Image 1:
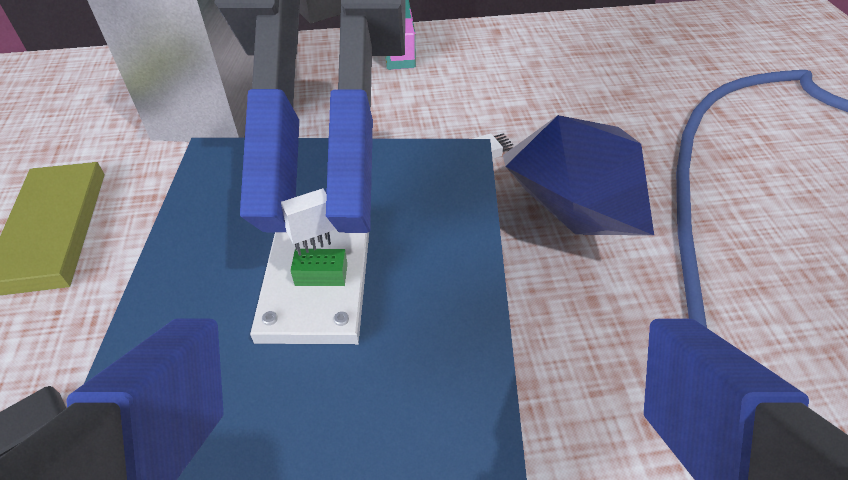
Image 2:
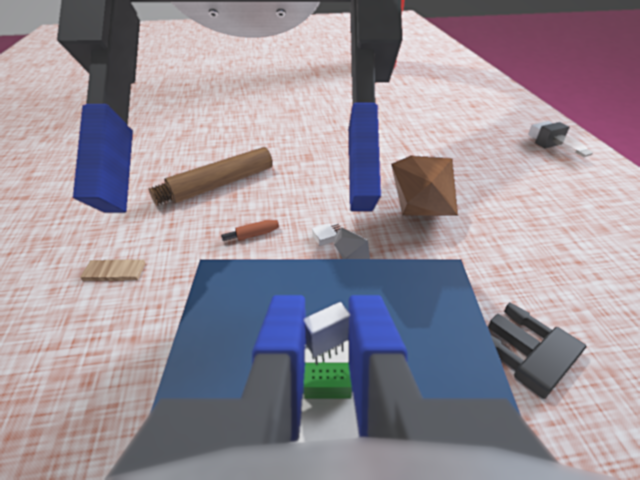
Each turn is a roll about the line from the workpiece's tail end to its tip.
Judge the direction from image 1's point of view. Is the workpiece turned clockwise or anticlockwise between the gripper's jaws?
anticlockwise
